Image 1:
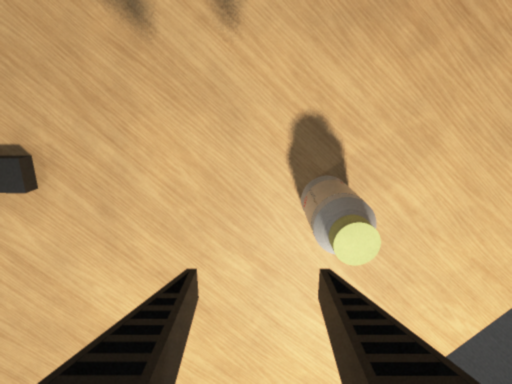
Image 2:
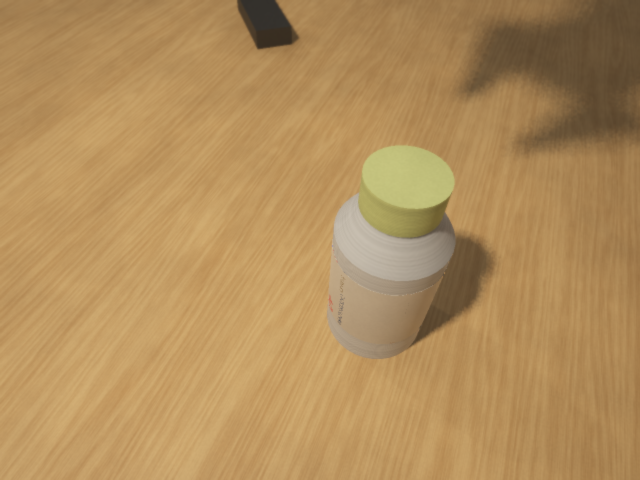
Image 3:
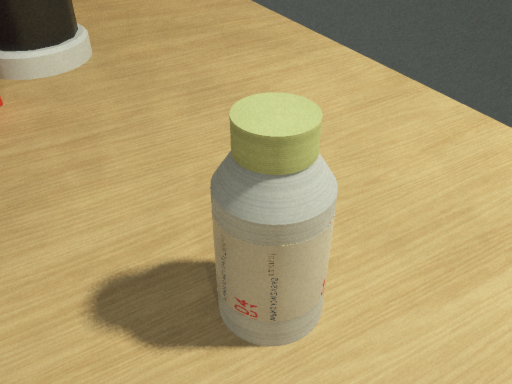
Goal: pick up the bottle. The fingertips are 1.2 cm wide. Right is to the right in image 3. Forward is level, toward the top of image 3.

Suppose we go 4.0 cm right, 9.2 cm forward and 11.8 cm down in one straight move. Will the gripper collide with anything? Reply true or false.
true
